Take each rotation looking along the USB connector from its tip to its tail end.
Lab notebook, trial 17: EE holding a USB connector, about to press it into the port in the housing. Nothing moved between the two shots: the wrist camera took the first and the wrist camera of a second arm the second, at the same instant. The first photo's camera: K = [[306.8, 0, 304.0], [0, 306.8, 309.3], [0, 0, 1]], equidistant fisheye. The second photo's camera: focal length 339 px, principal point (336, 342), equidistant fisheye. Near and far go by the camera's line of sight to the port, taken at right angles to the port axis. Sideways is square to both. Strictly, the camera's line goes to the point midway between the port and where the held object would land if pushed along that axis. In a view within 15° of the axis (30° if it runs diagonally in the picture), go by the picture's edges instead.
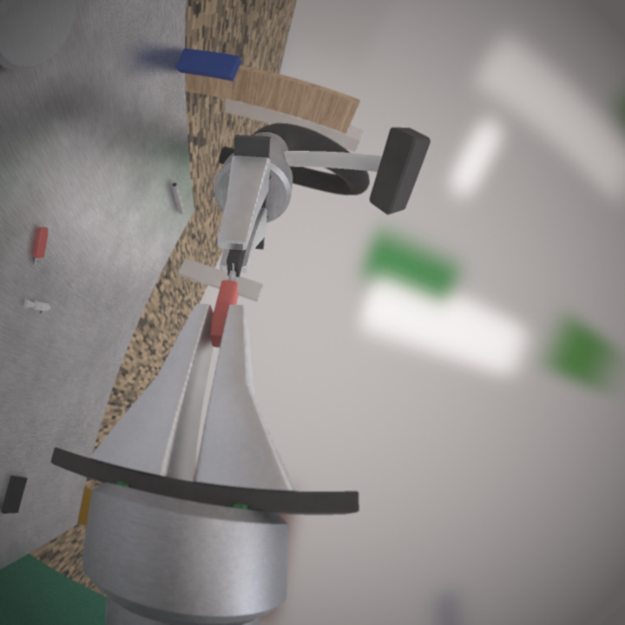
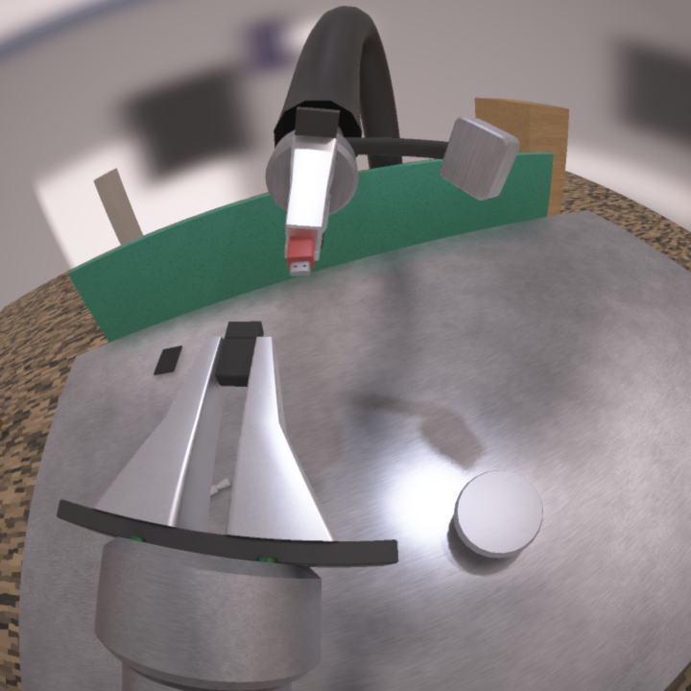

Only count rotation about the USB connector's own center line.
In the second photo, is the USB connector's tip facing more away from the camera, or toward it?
toward

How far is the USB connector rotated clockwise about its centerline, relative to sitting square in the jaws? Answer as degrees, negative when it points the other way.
-8
